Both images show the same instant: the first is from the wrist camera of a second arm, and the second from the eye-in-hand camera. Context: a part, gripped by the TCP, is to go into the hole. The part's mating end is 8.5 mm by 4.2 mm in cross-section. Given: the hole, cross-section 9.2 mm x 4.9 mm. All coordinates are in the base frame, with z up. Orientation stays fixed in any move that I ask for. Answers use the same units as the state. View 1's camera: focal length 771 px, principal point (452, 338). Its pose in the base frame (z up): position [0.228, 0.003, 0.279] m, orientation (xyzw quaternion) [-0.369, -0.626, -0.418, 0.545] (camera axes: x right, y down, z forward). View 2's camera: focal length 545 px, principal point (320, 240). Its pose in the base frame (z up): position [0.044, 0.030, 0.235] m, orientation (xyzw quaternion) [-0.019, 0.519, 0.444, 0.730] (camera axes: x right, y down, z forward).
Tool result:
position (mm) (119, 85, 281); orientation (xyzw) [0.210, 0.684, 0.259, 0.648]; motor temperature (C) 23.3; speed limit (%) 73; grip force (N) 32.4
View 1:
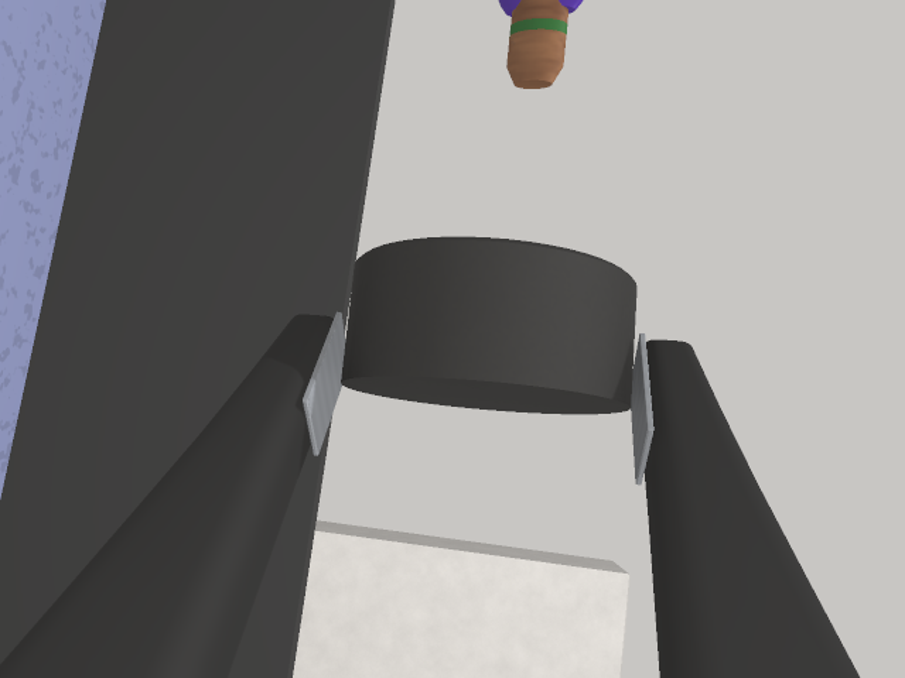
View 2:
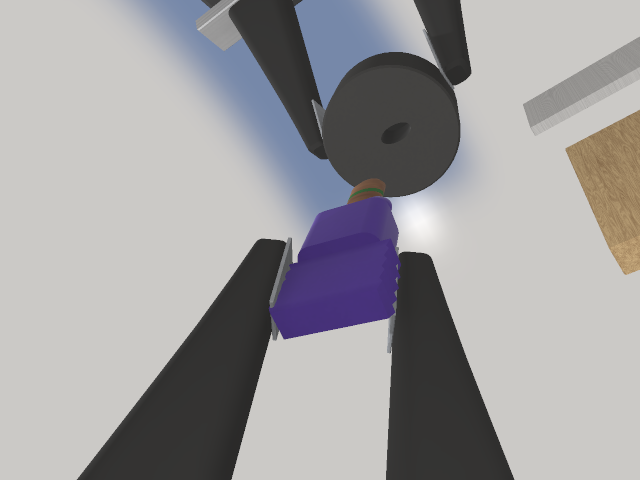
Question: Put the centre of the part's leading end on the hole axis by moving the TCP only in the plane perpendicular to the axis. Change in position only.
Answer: (0, 1, -5)
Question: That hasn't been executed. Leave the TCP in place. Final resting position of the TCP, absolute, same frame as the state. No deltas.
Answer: (119, 85, 281)
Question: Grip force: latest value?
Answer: 32.4 N
